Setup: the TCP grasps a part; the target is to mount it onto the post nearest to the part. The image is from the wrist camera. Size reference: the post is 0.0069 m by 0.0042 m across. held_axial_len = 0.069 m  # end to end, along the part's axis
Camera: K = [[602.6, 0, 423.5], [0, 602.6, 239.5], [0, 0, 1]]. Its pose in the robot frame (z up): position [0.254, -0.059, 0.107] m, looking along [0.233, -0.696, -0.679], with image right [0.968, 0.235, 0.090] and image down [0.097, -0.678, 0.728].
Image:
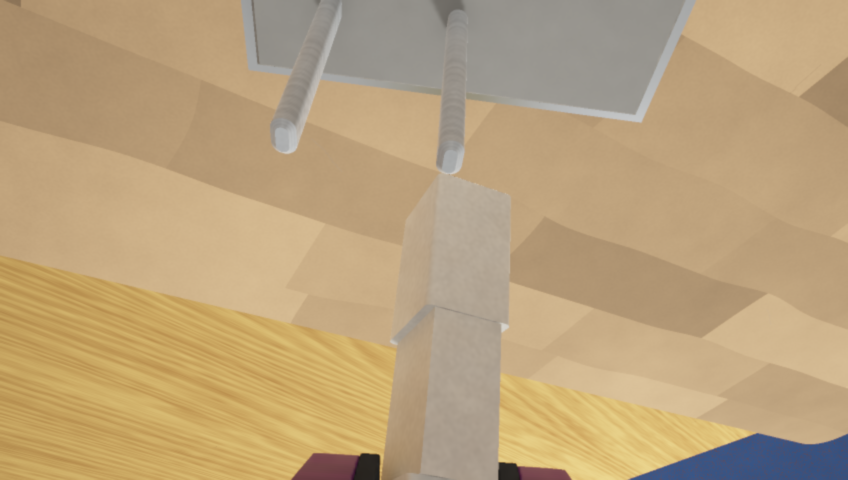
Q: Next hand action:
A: Tilt the part's tail end 11° to the near side, pivoting on its leading end. Turn it 16° counterclockwise, as seen from its tail end. Move the part 1 mm left and 2 mm to the near side. Then slide it straight on.

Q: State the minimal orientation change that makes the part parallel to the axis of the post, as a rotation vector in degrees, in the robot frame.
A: [-11, -1, -2]

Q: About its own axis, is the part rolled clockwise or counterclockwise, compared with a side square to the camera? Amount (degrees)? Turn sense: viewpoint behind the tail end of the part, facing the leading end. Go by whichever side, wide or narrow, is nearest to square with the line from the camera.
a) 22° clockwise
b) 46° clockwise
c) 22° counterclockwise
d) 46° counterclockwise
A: a

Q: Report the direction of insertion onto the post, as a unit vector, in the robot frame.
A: [0.15, 0.02, -0.99]

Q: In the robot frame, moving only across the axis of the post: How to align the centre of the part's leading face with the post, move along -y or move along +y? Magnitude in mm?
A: +y, 2 mm

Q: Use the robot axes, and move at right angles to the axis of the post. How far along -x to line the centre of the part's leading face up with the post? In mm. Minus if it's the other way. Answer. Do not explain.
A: 2
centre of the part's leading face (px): (456, 208)
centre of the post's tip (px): (449, 161)
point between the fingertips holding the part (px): (437, 479)
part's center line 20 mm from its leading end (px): (447, 328)
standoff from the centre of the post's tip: 9 mm
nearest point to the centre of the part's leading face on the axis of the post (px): (447, 197)
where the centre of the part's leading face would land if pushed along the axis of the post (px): (457, 172)
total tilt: 11°
